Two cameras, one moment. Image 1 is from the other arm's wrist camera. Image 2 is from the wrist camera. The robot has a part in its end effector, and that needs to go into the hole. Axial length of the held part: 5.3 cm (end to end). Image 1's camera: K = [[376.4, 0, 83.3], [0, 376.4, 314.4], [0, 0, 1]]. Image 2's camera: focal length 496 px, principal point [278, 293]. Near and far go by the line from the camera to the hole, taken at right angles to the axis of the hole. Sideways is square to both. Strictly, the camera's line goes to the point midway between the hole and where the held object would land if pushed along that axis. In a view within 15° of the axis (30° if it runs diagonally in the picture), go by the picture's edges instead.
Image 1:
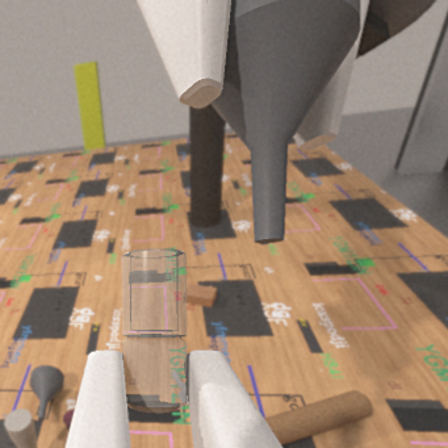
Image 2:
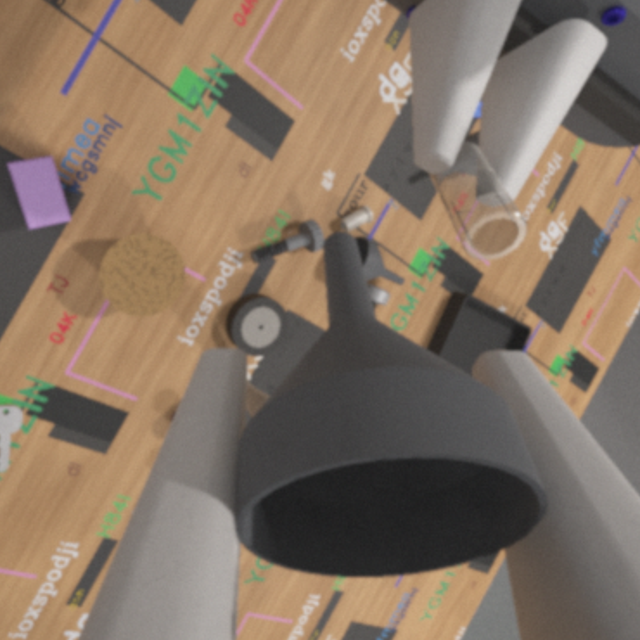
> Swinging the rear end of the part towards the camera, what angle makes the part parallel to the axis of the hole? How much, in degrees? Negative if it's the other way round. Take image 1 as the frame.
0
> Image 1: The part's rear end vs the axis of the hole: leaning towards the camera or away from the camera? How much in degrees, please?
0°
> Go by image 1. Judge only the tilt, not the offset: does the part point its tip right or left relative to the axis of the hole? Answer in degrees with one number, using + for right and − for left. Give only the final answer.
0
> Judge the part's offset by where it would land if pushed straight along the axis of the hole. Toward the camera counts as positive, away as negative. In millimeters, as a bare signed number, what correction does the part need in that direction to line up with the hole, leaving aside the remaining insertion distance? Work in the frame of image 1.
23
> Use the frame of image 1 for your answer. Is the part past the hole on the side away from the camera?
Yes
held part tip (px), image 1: [269, 241]
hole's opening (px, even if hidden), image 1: [153, 253]
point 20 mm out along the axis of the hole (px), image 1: [153, 154]
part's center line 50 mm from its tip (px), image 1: [268, 29]
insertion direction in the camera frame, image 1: [0.00, 1.00, 0.00]
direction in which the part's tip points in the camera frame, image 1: [0.00, 1.00, 0.00]
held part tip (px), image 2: [339, 244]
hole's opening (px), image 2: [494, 237]
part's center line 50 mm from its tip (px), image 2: [382, 501]
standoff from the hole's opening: 5 mm
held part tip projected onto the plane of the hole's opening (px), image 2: [336, 229]
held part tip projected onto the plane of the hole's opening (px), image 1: [269, 262]
